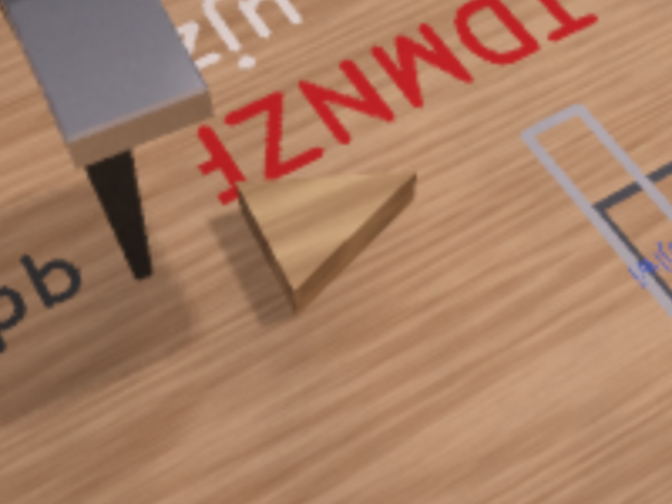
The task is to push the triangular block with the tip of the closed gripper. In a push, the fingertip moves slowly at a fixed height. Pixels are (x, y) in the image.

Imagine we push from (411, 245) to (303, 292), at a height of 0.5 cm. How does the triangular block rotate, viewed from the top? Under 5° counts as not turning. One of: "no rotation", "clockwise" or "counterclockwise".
clockwise
